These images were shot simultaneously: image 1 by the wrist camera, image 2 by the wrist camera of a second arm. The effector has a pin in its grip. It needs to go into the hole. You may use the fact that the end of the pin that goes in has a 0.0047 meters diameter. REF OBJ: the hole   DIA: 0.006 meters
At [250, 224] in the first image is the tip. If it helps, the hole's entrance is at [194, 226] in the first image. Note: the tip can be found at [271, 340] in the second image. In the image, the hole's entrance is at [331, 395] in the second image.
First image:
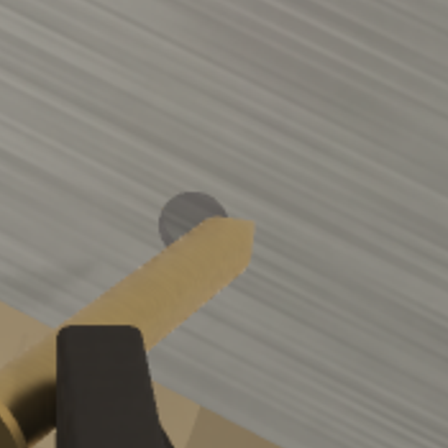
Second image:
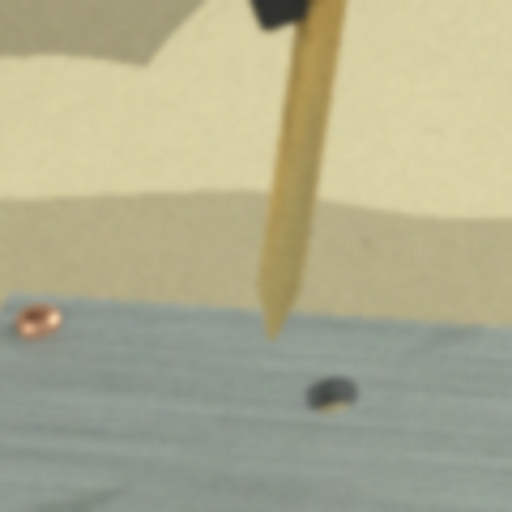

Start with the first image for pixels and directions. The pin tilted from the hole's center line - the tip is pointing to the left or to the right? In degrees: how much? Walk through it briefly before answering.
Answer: Tip at [250, 224]
30 mm back along its center line: [104, 338]
If it were straight, that would be at [223, 349]
The difference has a component of 117.4 px to the left
At about 16.0 px/mm, that's 117.4 / 16.0 = 7.3 mm
Its back end leans asin(7.3 / 30) = 14° that way, so its tip points to the right
Answer: right, 14°
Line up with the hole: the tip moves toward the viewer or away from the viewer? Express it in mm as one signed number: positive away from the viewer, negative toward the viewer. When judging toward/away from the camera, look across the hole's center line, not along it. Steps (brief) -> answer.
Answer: The first image: tip at [250, 224], hole at [194, 226]
The second image: tip at [271, 340], hole at [331, 395]
Let g be the gap along the axis, d the offset away from the first image's camera, and s the offset to the right in the first image
s ≈ 4.3 mm
In the first image it looks -1.6 mm out along the axis: 0.27 g + 0.96 d - 0.04 s = -1.6
In the second image it looks 6.8 mm out along the axis: 0.77 g + 0.62 d + 0.13 s = 6.8
Solving: g = 12.0 mm, d = -4.9 mm
Answer: 4.9
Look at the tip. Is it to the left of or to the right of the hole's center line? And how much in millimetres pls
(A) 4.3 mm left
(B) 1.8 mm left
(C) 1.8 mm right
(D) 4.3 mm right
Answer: D
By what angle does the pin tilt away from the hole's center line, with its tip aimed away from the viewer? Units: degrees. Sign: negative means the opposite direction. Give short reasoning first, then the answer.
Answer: Tip at [250, 224]
30 mm back along its center line: [104, 338]
If it were straight, that would be at [223, 349]
The difference has a component of 30.9 px away from the viewer
At about 15.22 px/mm, that's 30.9 / 15.22 = 2.0 mm
Its back end leans asin(2.0 / 30) = 4° that way, so its tip points toward the viewer
Answer: -4
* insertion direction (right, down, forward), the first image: [0.20, -0.09, 0.98]
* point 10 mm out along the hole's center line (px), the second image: [319, 323]
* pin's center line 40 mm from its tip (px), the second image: [321, 12]
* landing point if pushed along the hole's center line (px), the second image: [286, 426]
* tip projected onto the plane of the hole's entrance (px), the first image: [259, 187]
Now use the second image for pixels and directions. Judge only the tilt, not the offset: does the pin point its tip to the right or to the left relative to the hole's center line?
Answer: left
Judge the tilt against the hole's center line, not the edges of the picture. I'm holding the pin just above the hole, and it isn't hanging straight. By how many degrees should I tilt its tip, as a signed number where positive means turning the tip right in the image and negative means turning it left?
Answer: 15°
